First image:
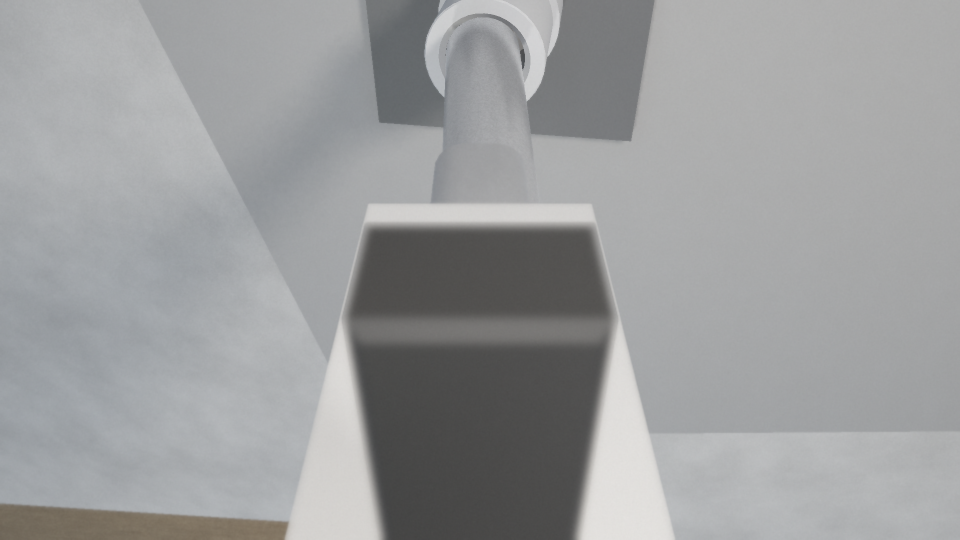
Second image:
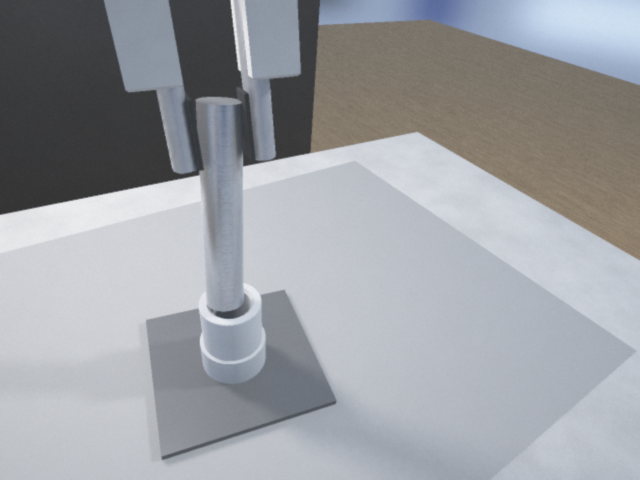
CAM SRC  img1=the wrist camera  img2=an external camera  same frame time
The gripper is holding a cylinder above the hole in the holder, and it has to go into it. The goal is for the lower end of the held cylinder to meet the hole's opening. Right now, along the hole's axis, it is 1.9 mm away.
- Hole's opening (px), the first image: (484, 60)
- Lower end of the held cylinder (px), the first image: (482, 53)
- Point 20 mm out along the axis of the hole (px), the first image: (472, 92)
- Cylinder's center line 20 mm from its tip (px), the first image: (484, 91)
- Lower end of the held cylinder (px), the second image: (225, 300)
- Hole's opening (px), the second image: (230, 301)
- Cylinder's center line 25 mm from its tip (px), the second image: (224, 259)
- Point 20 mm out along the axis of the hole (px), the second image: (228, 273)
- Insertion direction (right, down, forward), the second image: [-0.07, 0.80, 0.60]
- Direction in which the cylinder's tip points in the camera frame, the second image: [-0.07, 0.89, 0.44]
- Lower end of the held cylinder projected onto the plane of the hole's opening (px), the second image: (225, 303)
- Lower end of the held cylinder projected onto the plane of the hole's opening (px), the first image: (483, 50)
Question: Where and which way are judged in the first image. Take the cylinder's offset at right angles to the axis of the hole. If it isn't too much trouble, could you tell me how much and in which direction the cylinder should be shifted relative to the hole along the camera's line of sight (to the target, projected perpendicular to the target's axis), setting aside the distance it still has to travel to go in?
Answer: 3 mm away from the camera
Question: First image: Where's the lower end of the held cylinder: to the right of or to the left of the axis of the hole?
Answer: Left
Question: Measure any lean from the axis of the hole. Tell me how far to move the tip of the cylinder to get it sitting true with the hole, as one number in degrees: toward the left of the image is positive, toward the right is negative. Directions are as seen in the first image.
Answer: -11°
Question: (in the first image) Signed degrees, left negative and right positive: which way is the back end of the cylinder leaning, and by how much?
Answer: +11°
